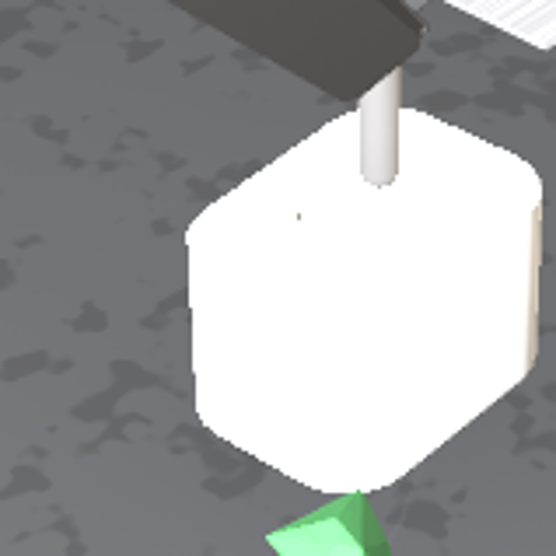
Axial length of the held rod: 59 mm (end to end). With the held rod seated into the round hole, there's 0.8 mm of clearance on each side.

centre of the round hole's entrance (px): [322, 215]
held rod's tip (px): [379, 183]
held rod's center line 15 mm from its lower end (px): [379, 103]
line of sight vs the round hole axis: 53°
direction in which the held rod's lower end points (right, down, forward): [0.06, 0.77, 0.64]

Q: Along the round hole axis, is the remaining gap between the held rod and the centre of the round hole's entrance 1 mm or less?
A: no

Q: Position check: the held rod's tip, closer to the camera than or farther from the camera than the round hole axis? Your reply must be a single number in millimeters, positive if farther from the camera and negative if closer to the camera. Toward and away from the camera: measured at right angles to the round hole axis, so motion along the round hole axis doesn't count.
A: -1.2

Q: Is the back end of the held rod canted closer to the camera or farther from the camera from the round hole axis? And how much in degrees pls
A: 0°
